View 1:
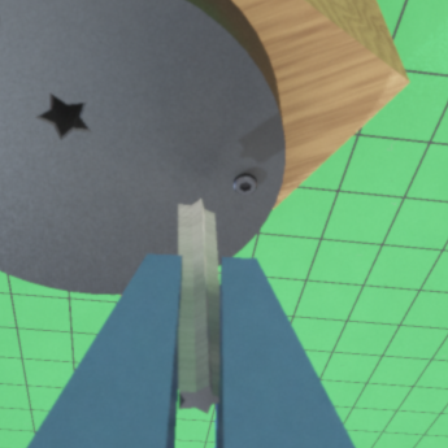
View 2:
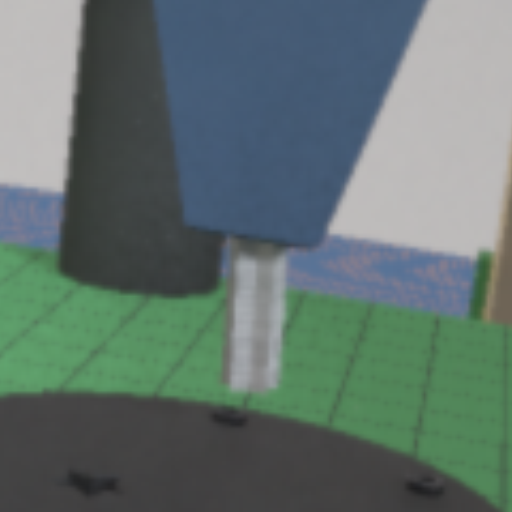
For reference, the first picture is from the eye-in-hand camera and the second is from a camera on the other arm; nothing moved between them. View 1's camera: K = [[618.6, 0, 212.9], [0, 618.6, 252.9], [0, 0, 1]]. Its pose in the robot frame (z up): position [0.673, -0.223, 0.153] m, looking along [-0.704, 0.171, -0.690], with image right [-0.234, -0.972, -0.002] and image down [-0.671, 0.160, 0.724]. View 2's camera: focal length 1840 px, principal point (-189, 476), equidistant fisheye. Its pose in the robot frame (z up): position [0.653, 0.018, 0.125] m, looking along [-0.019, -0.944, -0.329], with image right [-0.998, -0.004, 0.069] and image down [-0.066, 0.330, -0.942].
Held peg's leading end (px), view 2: (248, 387)
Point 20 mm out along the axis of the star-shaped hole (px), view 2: (111, 314)
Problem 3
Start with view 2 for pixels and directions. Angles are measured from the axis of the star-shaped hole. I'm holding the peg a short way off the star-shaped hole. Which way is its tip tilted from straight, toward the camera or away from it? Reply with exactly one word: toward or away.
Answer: toward
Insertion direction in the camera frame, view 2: [-0.07, 0.94, 0.33]
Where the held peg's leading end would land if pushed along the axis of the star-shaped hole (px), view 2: (240, 444)
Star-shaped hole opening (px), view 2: (91, 482)
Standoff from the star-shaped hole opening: 0.0075 m
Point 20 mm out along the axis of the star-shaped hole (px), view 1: (44, 188)
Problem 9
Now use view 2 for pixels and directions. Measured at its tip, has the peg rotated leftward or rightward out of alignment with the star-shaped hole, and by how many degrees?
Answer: Rightward, 4°
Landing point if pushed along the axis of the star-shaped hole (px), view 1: (195, 188)
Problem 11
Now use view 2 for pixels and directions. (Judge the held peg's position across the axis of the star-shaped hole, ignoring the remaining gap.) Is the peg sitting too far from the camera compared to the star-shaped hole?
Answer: Yes
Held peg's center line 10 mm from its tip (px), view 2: (254, 309)
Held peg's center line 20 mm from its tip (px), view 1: (197, 287)
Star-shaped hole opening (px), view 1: (65, 117)
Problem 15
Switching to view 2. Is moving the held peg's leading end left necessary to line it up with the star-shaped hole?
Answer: Yes
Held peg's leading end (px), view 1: (194, 213)
